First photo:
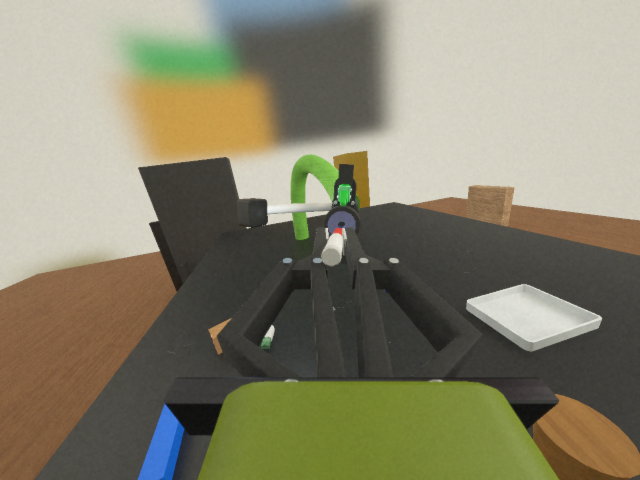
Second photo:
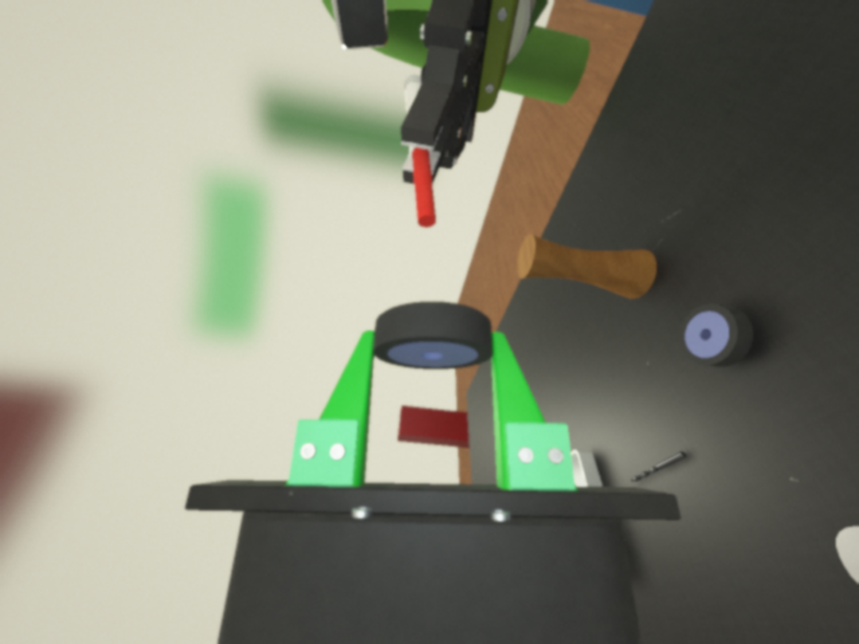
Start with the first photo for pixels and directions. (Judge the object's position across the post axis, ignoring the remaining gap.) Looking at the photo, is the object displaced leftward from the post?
No
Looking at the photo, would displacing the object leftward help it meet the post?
Yes
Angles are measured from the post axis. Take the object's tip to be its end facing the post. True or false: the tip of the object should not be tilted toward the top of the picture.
False
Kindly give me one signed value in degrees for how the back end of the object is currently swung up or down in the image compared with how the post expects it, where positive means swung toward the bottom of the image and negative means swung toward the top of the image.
-5°
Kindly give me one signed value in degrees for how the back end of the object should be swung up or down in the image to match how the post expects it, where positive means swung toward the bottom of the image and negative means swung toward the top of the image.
+5°
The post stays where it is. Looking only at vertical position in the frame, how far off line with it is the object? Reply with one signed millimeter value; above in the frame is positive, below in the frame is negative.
+1.0 mm
